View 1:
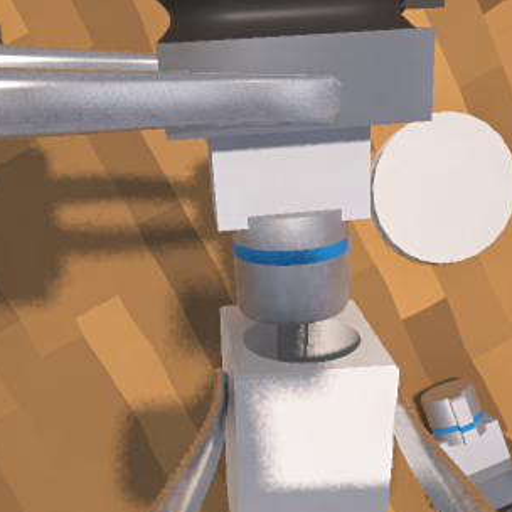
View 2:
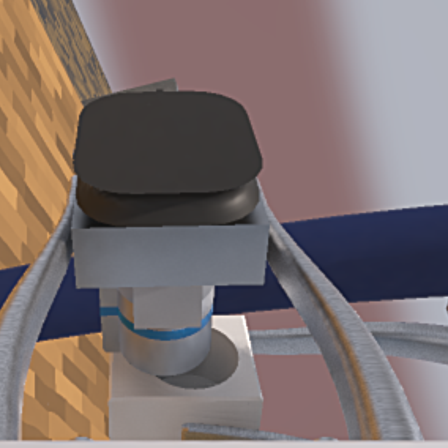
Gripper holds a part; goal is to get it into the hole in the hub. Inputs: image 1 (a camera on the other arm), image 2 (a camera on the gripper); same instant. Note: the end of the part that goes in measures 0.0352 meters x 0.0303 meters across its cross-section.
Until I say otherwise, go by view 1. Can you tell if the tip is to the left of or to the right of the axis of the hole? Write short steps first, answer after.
Tip at (293, 305), hole at (301, 337)
Gap along the axis ≈ 5.7 mm
Pushed straight in, it lands at (293, 324)
Its miss has a component of 8.6 px to the left
Scale that way ≈ 3.68 px/mm
Offset = 8.6 / 3.68 = 2.3 mm
Answer: left
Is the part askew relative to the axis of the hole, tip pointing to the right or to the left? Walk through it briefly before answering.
Tip at (293, 305)
50 mm back along its center line: (284, 112)
If it were straight, that would be at (294, 112)
The difference has a component of 10.3 px to the left
At about 4.11 px/mm, that's 10.3 / 4.11 = 2.5 mm
Its back end leans asin(2.5 / 50) = 3° that way, so its tip points to the right
Answer: right
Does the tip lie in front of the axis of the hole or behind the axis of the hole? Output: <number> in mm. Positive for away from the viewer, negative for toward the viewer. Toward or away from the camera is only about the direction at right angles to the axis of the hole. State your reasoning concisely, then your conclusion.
View 1: tip at (293, 305), hole at (301, 337)
View 2: tip at (164, 342), hole at (191, 354)
Let g be the gap along the axis, d the offset away from view 1's camera, and s the offset to the right in view 1
s ≈ -2.3 mm
In view 1 it looks 8.8 mm out along the axis: 0.92 g + 0.4 d = 8.8
In view 2 it looks -9.0 mm across the axis (right is positive): -1.0 d + 0.05 s = -9.0
Solving: g = 5.7 mm, d = 8.9 mm
Answer: 8.9
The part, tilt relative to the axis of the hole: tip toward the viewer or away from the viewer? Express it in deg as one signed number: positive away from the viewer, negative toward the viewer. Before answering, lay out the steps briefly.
If it were straight, the part would be seen about 69° from end-on
It's seen about 70° from end-on
Its back end leans 70 - 69 = 1° away from the viewer, so its tip points toward the viewer
Answer: -1
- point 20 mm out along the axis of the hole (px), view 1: (302, 265)
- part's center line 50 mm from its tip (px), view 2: (164, 217)
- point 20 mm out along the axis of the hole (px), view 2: (193, 307)
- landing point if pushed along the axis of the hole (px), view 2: (164, 356)
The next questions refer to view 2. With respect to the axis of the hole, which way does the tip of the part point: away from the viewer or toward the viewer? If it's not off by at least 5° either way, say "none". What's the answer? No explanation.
none
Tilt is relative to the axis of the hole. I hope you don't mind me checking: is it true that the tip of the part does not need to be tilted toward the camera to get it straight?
No
